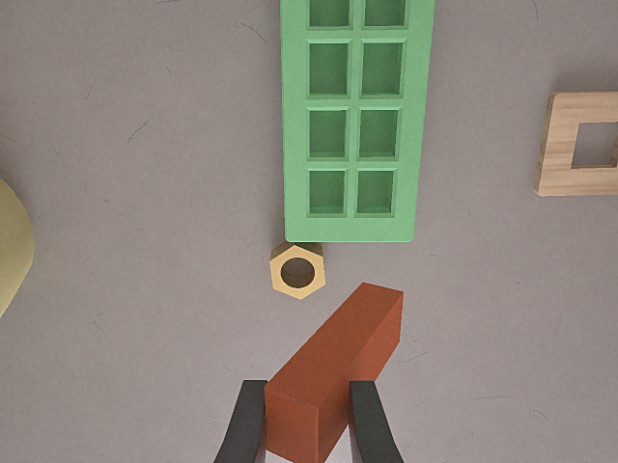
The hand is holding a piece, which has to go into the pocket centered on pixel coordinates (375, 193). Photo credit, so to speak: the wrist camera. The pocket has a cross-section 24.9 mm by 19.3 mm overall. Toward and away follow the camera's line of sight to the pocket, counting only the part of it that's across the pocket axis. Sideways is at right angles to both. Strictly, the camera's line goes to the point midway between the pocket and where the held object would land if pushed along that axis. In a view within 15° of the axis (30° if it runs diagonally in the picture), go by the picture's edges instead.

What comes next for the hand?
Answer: Swing the piece's tail end 26 degrees right and 12 degrees away from the camera, pivoting on its tip. Shift the piece 15 mm right and 14 mm toward the camera. Then push it straight in.
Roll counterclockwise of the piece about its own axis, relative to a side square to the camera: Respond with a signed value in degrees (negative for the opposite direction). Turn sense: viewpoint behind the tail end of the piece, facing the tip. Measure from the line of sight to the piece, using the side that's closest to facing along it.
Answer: 28
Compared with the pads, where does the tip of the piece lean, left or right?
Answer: Right
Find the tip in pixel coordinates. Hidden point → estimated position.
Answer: [381, 311]
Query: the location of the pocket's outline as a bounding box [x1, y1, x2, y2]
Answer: [357, 171, 394, 214]
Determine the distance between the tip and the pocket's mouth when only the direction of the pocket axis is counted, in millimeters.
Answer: 93
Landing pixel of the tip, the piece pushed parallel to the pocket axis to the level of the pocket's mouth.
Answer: [357, 224]
